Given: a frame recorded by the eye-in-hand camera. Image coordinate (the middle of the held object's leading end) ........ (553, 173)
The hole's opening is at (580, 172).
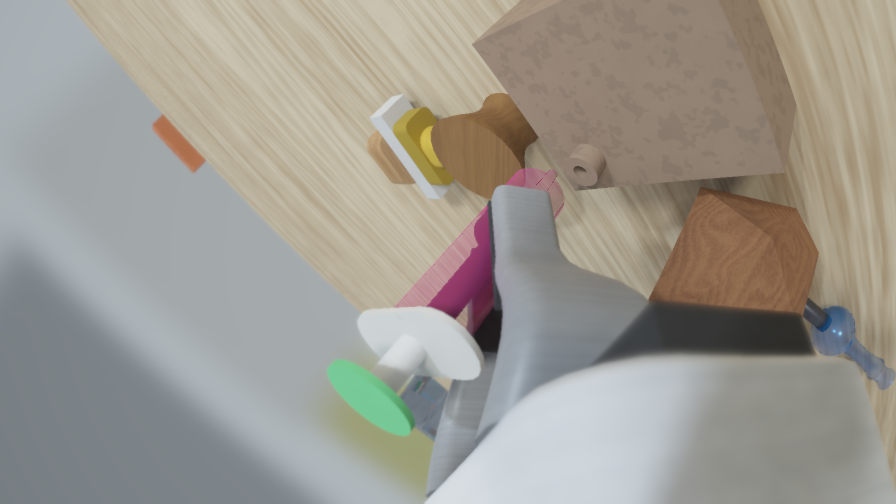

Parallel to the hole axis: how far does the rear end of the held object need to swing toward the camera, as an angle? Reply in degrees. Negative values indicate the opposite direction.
-15
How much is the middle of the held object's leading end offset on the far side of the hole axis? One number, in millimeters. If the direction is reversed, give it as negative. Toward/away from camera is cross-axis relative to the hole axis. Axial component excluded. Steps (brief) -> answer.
Tip at (553, 173), hole at (580, 172)
Gap along the axis ≈ 3.0 mm
Pushed straight in, it lands at (557, 167)
Its miss has a component of 8.6 px away from the camera
Scale that way ≈ 2.13 px/mm
Offset = 8.6 / 2.13 = 4.0 mm
Final answer: 4.0
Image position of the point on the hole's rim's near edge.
(583, 168)
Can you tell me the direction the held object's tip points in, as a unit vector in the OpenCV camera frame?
[0.53, -0.59, 0.60]
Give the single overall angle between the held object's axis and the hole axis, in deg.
15°
